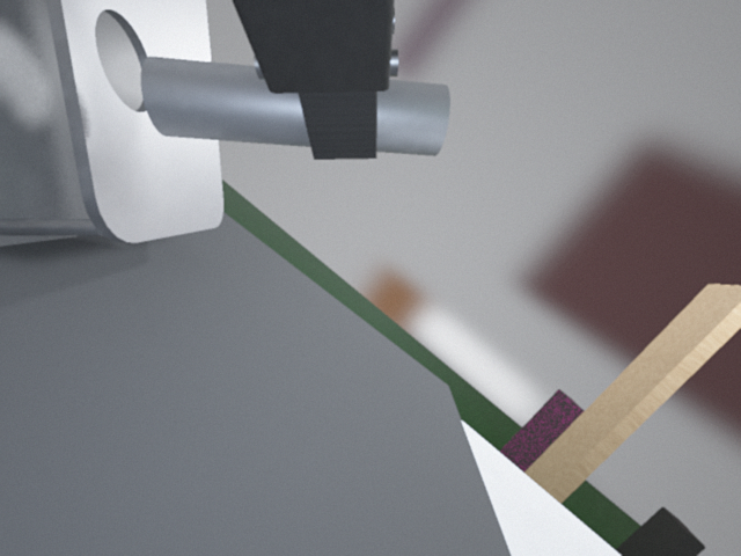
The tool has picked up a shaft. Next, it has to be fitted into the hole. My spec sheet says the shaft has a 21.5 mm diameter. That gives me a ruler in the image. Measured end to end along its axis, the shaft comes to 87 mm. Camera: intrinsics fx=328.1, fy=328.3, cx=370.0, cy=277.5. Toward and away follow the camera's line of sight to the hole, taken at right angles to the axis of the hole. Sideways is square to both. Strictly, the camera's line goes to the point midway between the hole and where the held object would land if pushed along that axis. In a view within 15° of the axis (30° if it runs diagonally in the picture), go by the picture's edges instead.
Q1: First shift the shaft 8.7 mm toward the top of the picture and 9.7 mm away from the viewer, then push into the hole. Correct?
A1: Not yet. Swing the shaft's rear end 3° toward the top of the picture, pivoting on its tip. Then make that move, and push it straight in.
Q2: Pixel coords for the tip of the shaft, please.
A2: [161, 98]
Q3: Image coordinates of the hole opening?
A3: [128, 64]
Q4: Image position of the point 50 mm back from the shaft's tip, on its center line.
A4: [327, 112]
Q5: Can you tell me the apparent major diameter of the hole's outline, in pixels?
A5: 110 px
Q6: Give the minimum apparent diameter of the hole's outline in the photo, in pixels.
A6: 46 px
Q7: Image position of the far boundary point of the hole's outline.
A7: [151, 66]
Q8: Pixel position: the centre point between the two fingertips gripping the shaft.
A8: [346, 122]
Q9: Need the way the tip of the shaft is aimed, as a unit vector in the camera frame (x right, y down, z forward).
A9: [-0.99, -0.03, -0.11]
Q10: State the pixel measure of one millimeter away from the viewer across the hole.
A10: 1.9
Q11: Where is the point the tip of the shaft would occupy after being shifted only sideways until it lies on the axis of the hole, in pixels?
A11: [168, 65]
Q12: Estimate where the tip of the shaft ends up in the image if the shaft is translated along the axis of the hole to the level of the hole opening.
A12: [119, 97]
